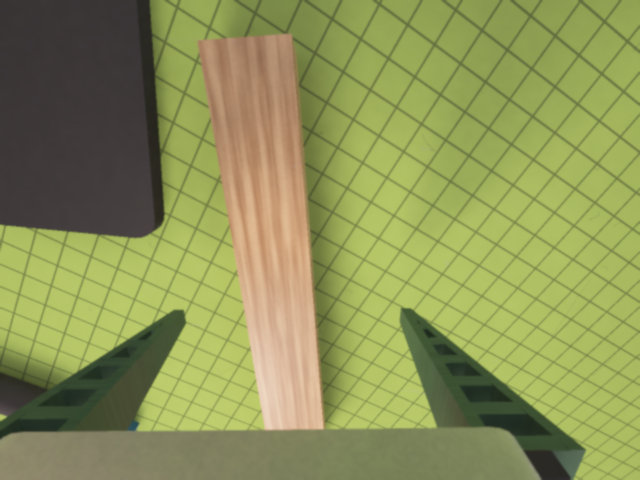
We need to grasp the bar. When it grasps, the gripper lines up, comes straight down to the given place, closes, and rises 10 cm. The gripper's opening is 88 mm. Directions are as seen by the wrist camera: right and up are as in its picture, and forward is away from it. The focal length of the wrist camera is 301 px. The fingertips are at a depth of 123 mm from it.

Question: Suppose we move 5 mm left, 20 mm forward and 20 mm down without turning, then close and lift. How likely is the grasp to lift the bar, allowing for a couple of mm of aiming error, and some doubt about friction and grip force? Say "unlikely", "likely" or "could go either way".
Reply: likely

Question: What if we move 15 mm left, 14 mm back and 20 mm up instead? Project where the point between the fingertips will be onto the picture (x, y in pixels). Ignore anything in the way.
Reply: (249, 271)

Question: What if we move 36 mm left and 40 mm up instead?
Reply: (204, 218)

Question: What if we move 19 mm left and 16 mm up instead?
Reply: (246, 275)
